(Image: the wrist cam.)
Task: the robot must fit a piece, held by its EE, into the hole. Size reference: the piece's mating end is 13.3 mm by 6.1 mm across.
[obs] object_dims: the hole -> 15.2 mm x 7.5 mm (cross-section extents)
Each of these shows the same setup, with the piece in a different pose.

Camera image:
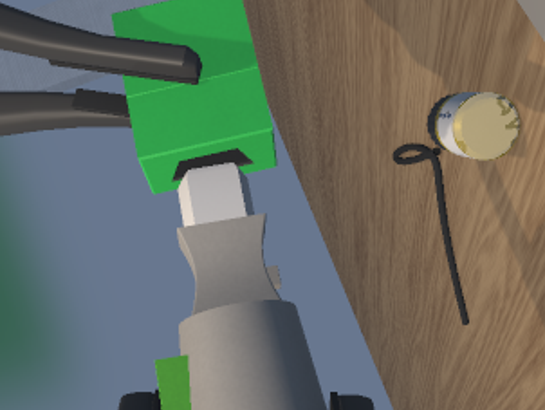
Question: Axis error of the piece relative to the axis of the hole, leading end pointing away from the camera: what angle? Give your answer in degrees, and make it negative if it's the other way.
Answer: -2
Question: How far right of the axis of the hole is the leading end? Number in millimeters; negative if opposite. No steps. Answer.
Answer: -0.2
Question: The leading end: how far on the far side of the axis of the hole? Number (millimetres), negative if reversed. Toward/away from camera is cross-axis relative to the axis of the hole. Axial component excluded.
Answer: -0.1
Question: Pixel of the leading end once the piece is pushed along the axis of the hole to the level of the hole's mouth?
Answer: [209, 163]
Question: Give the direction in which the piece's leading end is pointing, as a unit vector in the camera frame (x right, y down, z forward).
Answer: [-0.16, -0.94, 0.31]
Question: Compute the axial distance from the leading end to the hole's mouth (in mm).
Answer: 1.6 mm

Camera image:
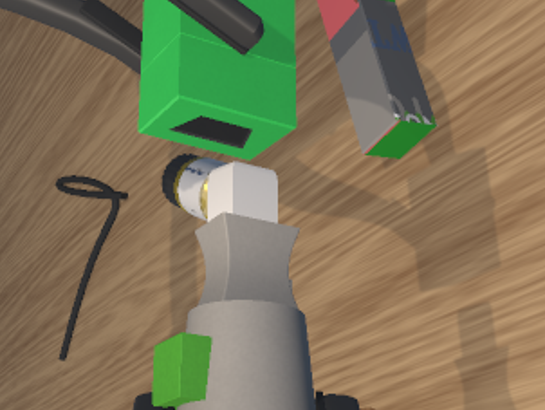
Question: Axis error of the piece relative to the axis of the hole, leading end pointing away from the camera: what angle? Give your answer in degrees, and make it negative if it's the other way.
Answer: 0
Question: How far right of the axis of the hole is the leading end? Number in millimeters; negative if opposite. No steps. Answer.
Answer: 5.8
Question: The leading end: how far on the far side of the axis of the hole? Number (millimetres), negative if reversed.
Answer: 2.0
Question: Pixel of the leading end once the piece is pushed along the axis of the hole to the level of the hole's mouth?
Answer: [247, 136]
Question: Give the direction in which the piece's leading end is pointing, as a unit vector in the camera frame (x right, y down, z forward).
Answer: [0.02, -0.94, 0.34]
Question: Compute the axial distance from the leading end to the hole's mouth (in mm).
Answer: 7.2 mm

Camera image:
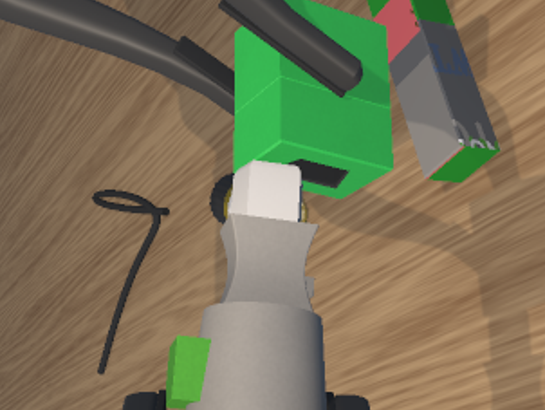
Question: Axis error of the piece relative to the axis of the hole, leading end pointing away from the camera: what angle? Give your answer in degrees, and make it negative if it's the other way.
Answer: -2
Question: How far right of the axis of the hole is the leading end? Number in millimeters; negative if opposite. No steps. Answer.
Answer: -7.6
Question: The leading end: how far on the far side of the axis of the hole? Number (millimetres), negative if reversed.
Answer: -3.7
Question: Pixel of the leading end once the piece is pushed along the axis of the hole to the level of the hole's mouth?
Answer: [272, 165]
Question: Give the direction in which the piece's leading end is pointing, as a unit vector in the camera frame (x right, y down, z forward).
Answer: [0.08, -0.95, 0.30]
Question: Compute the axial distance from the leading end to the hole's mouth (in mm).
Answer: 0.6 mm

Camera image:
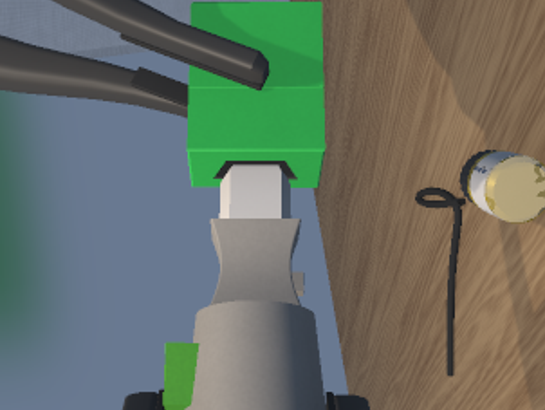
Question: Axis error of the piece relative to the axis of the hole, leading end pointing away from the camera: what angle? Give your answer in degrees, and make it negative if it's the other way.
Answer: 0
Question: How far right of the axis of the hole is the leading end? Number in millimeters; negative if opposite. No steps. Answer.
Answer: 0.0
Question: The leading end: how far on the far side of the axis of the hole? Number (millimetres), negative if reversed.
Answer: 0.0
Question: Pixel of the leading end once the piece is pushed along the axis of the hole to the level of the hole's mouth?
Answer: [255, 170]
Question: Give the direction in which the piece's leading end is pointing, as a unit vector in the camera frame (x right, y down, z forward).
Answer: [0.02, -0.94, 0.34]
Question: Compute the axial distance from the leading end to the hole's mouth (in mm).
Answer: 0.2 mm
